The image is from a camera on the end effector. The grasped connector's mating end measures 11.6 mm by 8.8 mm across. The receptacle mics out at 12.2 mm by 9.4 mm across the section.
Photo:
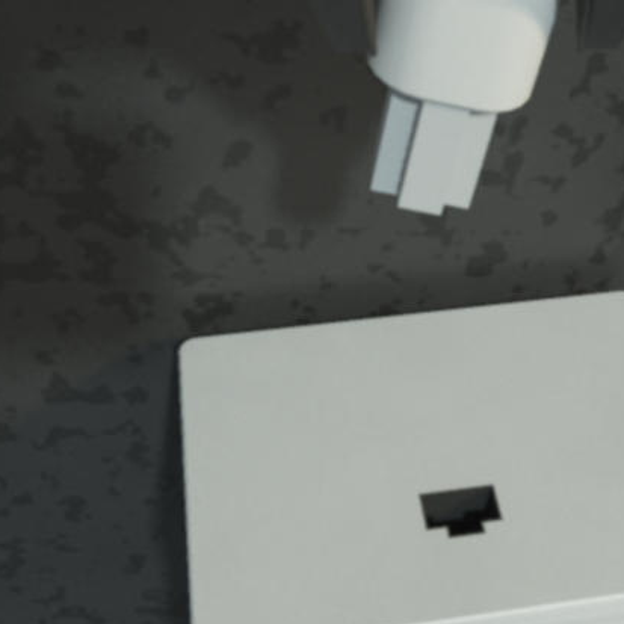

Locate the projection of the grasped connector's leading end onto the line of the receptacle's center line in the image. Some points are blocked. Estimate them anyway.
(471, 148)

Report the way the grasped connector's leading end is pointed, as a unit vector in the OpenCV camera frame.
[-0.24, 0.63, 0.74]

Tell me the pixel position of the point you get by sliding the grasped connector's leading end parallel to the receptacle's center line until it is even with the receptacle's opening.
(422, 541)

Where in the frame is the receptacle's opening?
(460, 507)

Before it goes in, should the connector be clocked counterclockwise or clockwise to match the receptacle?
counterclockwise

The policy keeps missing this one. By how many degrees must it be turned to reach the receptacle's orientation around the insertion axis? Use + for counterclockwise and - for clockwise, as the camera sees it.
11°

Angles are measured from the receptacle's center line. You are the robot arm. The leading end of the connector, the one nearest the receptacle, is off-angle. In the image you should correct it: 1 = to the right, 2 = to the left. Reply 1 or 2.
1

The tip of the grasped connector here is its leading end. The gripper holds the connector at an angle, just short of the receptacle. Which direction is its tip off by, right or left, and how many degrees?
Left, 12 degrees

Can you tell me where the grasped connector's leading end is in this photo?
(420, 183)

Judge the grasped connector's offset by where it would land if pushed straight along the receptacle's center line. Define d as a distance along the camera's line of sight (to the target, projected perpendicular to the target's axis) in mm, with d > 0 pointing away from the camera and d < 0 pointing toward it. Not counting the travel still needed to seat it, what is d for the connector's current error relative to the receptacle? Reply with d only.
-7

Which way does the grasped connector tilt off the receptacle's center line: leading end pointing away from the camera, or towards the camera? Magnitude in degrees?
Away, 1°
